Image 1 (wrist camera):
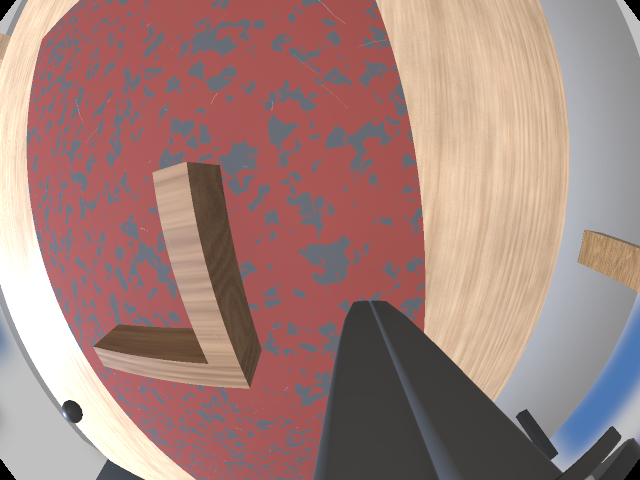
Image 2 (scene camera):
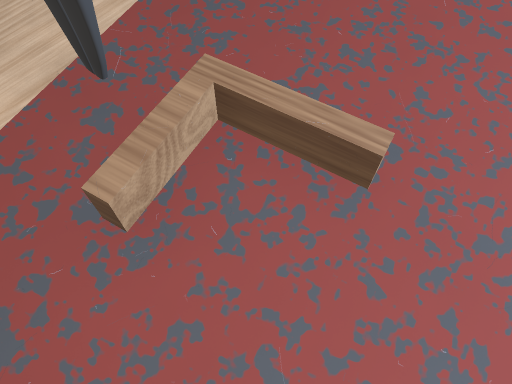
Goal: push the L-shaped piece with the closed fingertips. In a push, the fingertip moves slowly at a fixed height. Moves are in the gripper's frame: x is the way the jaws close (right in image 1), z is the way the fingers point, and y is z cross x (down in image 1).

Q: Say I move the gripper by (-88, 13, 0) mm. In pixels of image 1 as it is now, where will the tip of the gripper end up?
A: (196, 316)

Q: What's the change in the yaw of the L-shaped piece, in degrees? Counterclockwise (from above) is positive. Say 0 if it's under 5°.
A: 0
